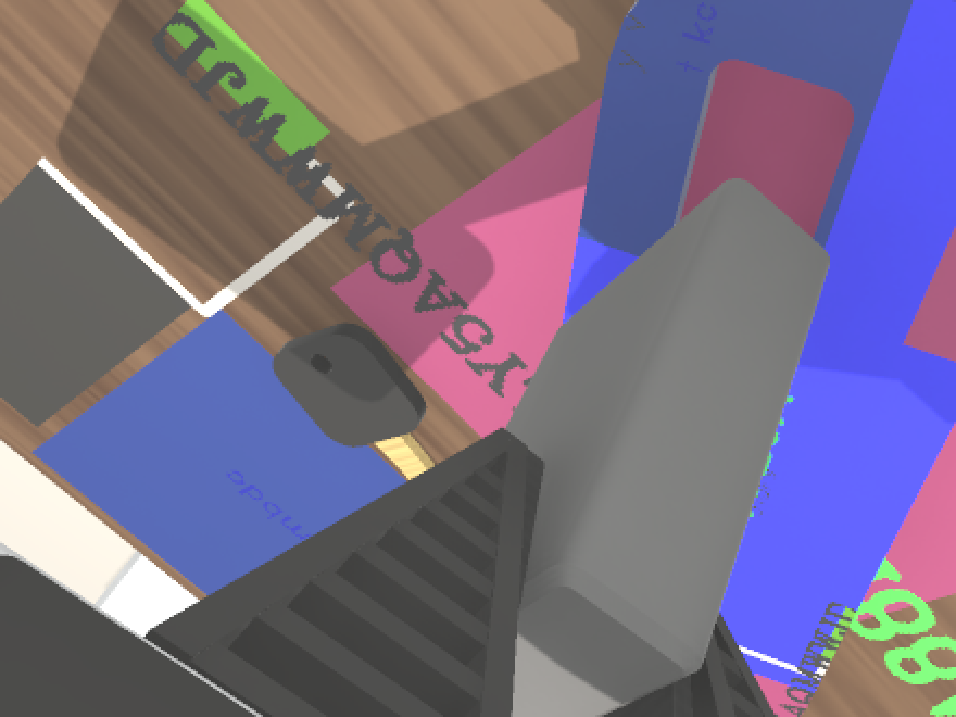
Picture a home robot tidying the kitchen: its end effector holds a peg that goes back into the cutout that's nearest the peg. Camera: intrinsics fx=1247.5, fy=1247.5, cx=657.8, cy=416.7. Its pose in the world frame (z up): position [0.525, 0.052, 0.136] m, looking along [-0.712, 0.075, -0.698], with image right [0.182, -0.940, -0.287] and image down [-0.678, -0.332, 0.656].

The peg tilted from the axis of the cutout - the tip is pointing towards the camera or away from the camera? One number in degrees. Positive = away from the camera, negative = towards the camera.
-1.7
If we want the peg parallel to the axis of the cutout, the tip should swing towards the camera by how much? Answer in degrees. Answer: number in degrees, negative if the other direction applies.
-1.7
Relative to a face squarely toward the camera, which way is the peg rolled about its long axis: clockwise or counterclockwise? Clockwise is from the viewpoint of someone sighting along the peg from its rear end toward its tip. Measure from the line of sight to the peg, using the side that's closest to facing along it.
clockwise
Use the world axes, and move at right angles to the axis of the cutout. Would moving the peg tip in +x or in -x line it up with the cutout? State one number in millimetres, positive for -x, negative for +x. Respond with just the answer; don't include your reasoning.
-3.4
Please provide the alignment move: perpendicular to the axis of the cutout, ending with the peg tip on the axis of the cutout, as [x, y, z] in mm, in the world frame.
[3.4, -3.0, 0.0]
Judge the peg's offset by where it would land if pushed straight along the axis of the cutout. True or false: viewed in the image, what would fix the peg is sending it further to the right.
True
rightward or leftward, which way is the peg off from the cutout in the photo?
leftward
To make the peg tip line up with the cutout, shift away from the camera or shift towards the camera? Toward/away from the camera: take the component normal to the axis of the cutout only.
towards
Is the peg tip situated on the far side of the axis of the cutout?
yes
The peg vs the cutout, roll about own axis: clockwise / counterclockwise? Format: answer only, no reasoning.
clockwise
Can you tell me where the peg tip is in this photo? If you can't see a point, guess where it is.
[687, 294]
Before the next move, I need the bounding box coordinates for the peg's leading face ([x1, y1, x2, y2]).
[566, 178, 825, 391]
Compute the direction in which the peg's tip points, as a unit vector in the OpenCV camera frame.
[0.28, -0.68, 0.68]
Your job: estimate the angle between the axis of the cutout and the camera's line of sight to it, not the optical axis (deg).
35.6 degrees
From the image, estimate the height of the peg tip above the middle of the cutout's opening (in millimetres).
14.3 mm
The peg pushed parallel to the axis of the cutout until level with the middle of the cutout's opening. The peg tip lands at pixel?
[718, 226]
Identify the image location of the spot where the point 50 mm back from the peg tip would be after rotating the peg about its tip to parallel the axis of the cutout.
[531, 630]
